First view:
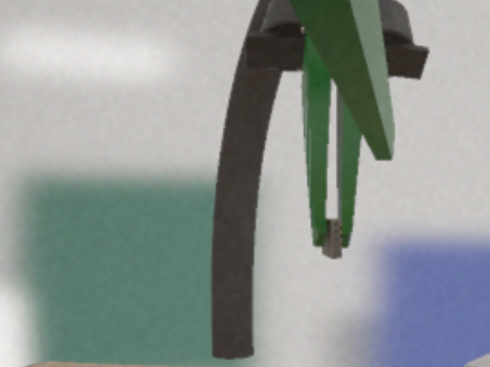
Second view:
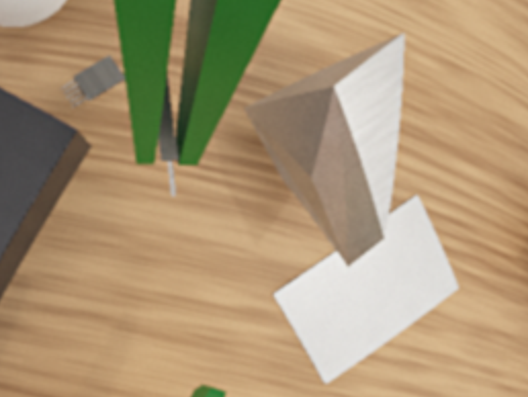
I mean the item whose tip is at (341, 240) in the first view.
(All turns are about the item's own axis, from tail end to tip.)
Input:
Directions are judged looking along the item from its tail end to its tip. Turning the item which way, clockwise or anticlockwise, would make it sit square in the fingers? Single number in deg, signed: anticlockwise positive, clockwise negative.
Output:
+6

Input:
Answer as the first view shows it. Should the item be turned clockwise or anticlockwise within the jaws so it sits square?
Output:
clockwise
